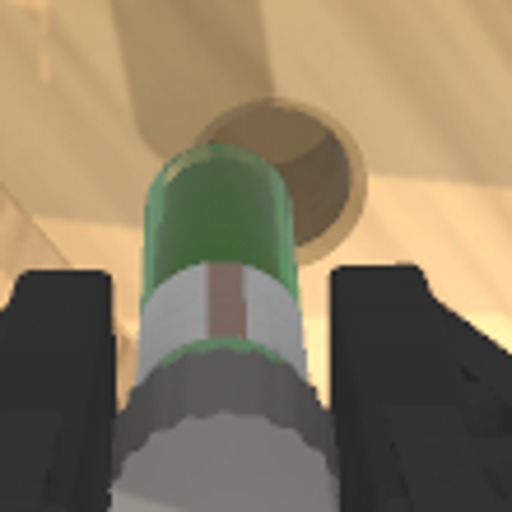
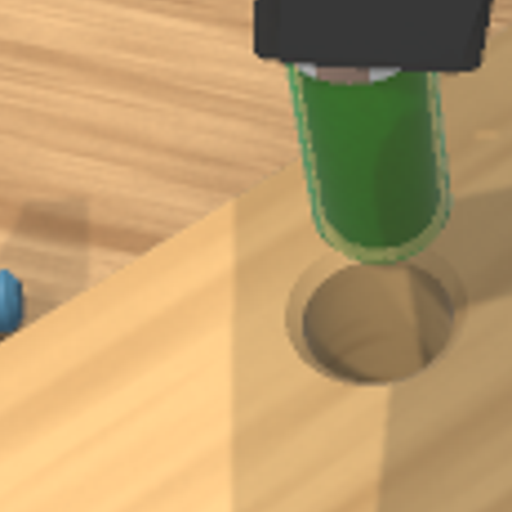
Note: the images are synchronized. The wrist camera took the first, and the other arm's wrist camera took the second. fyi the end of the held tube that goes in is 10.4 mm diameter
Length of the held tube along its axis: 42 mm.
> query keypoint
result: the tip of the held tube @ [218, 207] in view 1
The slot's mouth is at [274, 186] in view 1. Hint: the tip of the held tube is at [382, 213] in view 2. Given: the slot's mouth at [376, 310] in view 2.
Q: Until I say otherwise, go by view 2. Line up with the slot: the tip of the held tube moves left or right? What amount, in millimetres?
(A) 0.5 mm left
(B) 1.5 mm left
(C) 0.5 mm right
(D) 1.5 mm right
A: B
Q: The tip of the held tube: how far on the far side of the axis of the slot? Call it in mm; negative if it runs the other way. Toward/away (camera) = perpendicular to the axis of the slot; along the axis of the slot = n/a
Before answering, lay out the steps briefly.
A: View 2: leading end at [382, 213], slot at [376, 310]
View 1: leading end at [218, 207], slot at [274, 186]
Let g be the gap along the axis, d the offset away from view 2's camera, and s the offset to the right in view 2
s ≈ 1.5 mm
In view 2 it looks 7.0 mm out along the axis: 0.6 g + 0.8 d - 0.01 s = 7.0
In view 1 it looks -4.1 mm across the axis (right is positive): -1.0 d - 0.02 s = -4.1
Solving: g = 6.3 mm, d = 4.1 mm
Final answer: +4.1
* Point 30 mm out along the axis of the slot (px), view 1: [289, 377]
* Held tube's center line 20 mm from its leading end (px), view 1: [221, 334]
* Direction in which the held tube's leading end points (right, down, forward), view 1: [-0.04, -0.51, 0.86]
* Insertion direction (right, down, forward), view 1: [-0.04, -0.51, 0.86]
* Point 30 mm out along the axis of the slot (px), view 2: [335, 39]
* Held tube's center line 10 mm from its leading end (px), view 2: [370, 126]
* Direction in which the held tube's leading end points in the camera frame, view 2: [0.02, 0.61, 0.79]
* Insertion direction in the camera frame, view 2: [0.02, 0.61, 0.79]
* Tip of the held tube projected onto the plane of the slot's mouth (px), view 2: [390, 265]
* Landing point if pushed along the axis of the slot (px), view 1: [217, 173]
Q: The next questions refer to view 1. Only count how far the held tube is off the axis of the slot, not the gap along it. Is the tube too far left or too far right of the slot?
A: left
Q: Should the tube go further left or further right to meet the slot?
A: right
